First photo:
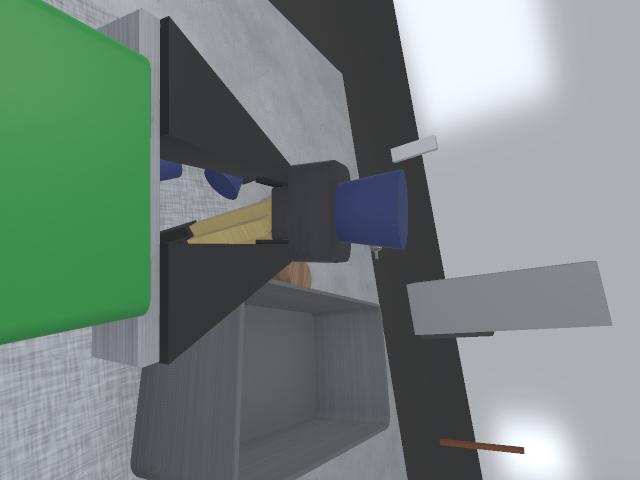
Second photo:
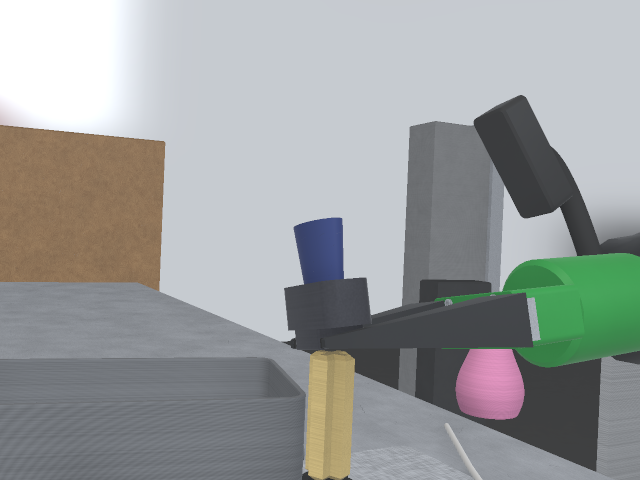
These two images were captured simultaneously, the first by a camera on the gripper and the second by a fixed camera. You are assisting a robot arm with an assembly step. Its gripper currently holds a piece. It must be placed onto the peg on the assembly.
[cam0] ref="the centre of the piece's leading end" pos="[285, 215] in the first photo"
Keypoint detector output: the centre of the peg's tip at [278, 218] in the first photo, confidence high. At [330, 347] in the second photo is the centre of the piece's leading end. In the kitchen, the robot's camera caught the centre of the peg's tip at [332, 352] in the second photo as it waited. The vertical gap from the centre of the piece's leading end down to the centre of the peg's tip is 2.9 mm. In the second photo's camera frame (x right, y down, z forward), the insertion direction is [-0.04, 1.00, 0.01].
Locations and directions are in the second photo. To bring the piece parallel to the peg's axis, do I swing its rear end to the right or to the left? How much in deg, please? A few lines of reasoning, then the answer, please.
Leading end at [330, 347]
50 mm back along its center line: [318, 236]
If it were straight, that would be at [335, 235]
The difference has a component of 16.5 px to the left
At about 2.21 px/mm, that's 16.5 / 2.21 = 7.5 mm
Its rear end leans asin(7.5 / 50) = 9° that way, so its leading end points to the right
Answer: right, 9°
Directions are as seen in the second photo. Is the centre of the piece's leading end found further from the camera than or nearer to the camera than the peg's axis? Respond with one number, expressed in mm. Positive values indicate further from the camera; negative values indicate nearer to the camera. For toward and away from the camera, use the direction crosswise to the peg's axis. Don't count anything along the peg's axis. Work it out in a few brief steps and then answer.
The second photo: leading end at [330, 347], peg at [332, 352]
The first photo: leading end at [285, 215], peg at [278, 218]
Let g be the gap along the axis, d the offset away from the second photo's camera, and s the offset to the right in the second photo
s ≈ -1.0 mm
In the second photo it looks 2.5 mm out along the axis: 0.98 g + 0.18 d = 2.5
In the first photo it looks -0.4 mm across the axis (down is positive): 0.73 d - 0.68 s = -0.4
Solving: g = 2.8 mm, d = -1.5 mm
Answer: -1.5
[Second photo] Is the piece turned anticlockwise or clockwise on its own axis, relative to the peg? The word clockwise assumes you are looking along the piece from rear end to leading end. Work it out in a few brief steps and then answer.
Across its leading end, its midline runs from [307, 350] to [352, 343]
Matched to the peg, that would run from [315, 349] to [344, 344]
So it's rolled about 27° clockwise
Answer: clockwise
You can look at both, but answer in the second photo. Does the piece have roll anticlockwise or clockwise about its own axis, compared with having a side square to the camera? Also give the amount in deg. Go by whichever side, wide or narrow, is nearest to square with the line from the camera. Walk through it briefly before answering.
Across its leading end, its midline runs from [307, 350] to [352, 343]
Square to the camera, that would run from [304, 349] to [356, 344]
So it's rolled about 29° anticlockwise
Answer: anticlockwise, 29°
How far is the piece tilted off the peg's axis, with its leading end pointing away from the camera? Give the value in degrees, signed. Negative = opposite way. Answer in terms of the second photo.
-7
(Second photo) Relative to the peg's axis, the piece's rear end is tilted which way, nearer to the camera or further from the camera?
further
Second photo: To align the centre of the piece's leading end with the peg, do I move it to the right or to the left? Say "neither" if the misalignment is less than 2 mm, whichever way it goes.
neither
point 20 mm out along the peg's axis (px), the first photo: [313, 208]
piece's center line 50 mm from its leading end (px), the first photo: [388, 210]
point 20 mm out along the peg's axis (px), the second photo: [334, 308]
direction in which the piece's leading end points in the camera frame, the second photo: [0.10, 0.99, -0.11]
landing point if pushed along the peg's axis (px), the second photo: [330, 353]
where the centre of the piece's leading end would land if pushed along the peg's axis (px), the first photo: [280, 216]
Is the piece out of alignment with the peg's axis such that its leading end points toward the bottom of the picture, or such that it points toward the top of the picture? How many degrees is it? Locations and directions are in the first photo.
up, 11°
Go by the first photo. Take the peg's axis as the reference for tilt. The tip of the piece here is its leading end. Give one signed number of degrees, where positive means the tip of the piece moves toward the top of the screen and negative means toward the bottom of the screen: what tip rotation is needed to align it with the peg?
-11
